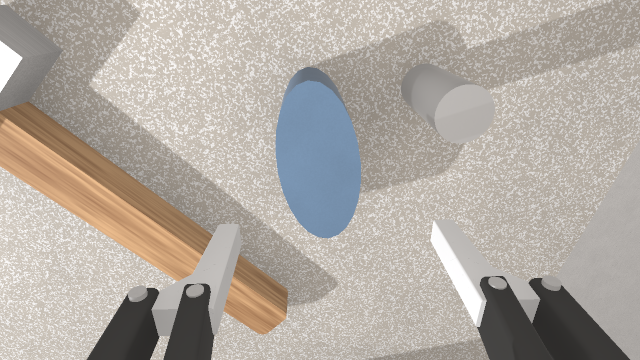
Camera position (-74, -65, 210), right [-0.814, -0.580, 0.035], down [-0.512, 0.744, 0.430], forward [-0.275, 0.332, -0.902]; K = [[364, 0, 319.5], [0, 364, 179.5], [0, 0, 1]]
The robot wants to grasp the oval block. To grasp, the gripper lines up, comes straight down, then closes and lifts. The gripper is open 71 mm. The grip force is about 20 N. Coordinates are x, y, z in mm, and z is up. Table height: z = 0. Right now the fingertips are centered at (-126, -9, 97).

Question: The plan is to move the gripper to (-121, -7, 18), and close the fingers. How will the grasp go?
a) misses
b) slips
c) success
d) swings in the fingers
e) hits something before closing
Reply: c

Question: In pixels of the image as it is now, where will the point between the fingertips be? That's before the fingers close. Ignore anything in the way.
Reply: (317, 151)

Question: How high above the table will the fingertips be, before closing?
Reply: 18 mm

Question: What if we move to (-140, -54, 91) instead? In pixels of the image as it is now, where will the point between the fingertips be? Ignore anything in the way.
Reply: (443, 152)

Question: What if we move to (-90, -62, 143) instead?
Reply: (371, 75)
